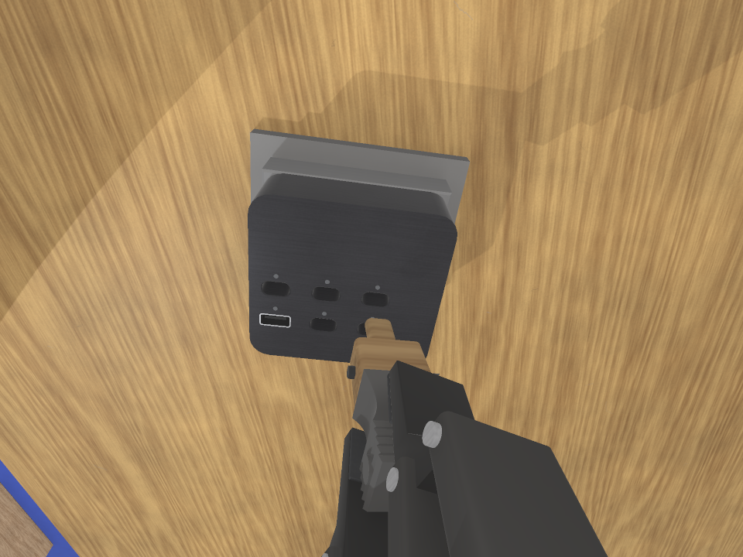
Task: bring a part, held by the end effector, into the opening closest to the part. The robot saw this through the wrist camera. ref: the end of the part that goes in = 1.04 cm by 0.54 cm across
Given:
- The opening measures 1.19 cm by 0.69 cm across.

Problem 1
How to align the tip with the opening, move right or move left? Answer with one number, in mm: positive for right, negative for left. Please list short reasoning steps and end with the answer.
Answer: Tip at (377, 324), opening at (375, 300)
Gap along the axis ≈ 19.2 mm
Pushed straight in, it lands at (377, 297)
Its miss has a component of 1.6 px right
Scale that way ≈ 2.3 px/mm
Offset = 1.6 / 2.3 = 0.7 mm
Final answer: -0.7
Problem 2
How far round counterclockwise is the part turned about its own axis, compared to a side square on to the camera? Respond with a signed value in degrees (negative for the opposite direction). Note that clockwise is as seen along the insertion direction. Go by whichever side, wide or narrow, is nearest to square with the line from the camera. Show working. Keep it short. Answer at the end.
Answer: Across its tip, its midline runs from (365, 322) to (389, 325)
Square to the camera, that would run from (365, 326) to (389, 321)
So it's rolled about 23° clockwise
Final answer: -23
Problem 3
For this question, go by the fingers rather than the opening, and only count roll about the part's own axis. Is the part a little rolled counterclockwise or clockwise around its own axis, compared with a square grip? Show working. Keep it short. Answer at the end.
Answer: Across its tip, its midline runs from (365, 322) to (389, 325)
Square in the fingers, that would run from (366, 320) to (388, 327)
So it's rolled about 14° counterclockwise
Final answer: counterclockwise
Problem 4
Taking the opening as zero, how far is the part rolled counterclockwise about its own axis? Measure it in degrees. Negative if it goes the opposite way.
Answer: -4
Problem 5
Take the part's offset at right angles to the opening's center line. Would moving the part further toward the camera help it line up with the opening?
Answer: No
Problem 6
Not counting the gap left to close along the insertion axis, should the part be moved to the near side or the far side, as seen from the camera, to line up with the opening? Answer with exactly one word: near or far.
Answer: far
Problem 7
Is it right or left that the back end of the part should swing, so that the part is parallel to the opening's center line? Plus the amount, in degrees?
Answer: left, 7°
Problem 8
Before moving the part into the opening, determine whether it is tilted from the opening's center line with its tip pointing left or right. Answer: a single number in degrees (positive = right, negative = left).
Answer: -7
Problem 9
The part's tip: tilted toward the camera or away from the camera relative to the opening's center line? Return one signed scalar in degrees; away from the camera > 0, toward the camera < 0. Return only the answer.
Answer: 1
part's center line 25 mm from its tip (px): (387, 365)
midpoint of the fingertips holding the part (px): (401, 413)
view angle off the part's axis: 36°
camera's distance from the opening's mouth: 18.8 cm
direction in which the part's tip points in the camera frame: [-0.13, -0.49, 0.86]
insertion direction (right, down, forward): [0.00, -0.51, 0.86]
